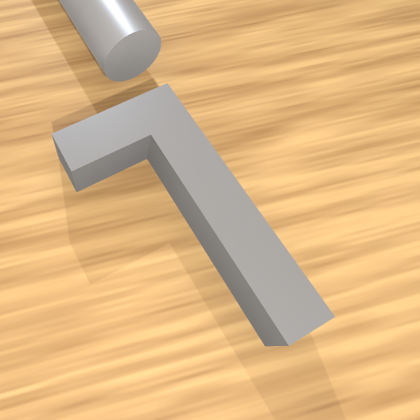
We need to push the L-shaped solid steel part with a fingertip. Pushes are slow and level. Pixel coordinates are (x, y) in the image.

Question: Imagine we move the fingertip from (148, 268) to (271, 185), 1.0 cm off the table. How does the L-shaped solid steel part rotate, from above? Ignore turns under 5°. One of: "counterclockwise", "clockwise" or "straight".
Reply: counterclockwise
